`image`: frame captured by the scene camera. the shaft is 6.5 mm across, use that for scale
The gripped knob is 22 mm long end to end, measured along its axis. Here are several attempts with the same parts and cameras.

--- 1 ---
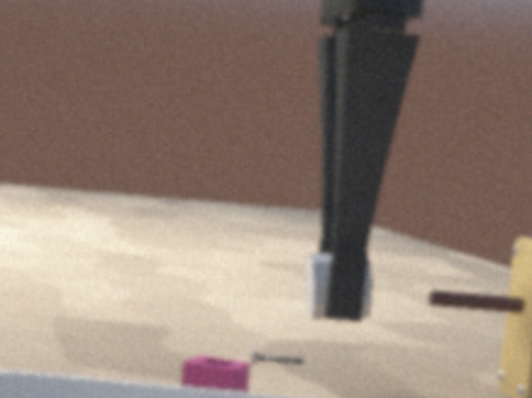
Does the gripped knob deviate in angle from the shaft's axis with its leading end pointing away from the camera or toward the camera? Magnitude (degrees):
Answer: 0°

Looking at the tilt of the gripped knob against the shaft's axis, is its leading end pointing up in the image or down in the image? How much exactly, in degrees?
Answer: Up, 6°

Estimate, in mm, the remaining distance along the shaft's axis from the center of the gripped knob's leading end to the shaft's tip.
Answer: 25 mm

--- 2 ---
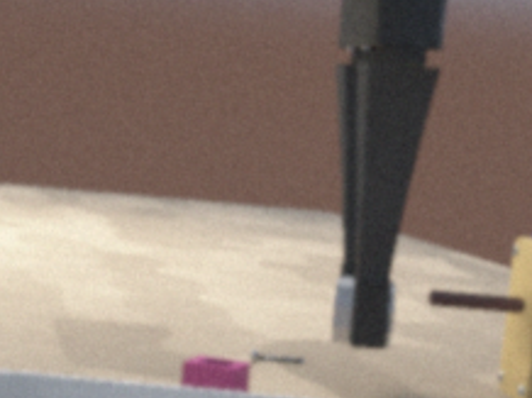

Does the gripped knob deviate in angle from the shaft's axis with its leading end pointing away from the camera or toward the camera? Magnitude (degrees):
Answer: Toward, 14°

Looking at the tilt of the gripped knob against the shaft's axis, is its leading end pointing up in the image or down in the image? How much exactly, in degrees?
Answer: Down, 1°

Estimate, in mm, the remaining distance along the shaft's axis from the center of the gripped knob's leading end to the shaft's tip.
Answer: 14 mm
